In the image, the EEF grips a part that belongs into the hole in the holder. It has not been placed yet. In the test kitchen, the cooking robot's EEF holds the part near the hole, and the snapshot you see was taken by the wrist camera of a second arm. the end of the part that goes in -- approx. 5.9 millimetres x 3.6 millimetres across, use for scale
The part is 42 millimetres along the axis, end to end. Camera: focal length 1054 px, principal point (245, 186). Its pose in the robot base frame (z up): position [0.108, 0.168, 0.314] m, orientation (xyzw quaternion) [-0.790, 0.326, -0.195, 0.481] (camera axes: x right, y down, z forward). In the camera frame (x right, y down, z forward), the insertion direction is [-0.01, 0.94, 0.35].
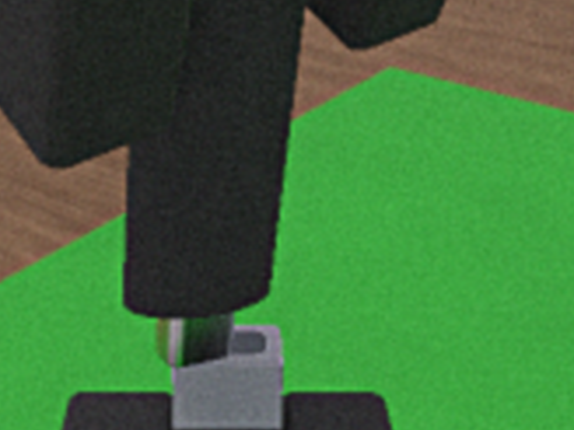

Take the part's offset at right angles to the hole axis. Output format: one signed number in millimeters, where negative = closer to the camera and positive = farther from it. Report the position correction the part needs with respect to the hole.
2
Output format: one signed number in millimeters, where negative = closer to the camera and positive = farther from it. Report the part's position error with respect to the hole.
-2
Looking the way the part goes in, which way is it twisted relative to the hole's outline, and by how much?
Counterclockwise, 31°
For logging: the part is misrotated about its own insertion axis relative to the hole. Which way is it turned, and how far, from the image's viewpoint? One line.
counterclockwise 31 degrees
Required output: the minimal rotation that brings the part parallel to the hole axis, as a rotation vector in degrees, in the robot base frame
[-3, -3, 1]
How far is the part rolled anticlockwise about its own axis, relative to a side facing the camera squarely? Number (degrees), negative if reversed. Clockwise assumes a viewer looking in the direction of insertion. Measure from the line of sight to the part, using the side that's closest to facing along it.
31
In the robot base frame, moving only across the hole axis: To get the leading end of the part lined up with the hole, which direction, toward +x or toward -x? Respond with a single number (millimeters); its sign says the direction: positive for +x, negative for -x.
4
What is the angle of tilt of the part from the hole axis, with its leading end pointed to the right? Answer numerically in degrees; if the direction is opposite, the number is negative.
-4
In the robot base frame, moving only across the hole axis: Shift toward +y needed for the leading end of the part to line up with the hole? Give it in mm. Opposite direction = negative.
0
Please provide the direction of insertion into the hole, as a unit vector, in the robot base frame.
[-0.10, -0.08, -0.99]
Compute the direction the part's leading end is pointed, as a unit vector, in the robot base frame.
[-0.16, -0.02, -0.99]
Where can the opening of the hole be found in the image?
(227, 342)
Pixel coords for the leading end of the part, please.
(193, 352)
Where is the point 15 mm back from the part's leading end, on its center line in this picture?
(208, 173)
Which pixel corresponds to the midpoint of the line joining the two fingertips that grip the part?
(224, 43)
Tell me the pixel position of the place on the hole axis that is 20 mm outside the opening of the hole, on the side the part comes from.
(229, 103)
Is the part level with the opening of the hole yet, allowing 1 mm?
yes
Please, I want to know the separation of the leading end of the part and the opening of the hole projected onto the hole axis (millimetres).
0
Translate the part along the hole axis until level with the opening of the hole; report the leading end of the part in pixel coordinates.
(193, 357)
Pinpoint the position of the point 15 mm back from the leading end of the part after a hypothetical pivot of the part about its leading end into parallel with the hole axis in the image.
(192, 172)
